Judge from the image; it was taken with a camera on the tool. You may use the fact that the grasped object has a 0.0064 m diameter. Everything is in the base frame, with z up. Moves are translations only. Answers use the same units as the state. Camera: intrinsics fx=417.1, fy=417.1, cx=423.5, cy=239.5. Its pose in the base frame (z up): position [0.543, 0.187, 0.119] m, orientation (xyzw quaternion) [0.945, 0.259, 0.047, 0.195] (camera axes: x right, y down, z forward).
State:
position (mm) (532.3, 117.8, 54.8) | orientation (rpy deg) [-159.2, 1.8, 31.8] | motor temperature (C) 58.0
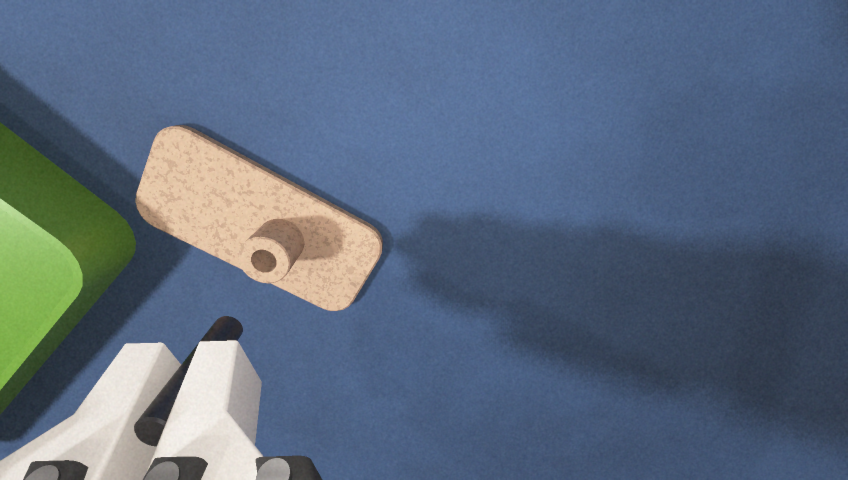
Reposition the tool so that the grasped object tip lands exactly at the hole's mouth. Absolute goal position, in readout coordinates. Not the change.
(529.9, 123.0, 32.6)

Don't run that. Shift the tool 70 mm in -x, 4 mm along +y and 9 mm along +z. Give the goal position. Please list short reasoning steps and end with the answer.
Now at (532.3, 117.8, 54.8)
Move by (-70.0, 4.0, 9.0)
x: 532.3 - 70.0 = 462.3
y: 117.8 + 4.0 = 121.8
z: 54.8 + 9.0 = 63.8
Final answer: (462.3, 121.8, 63.8)
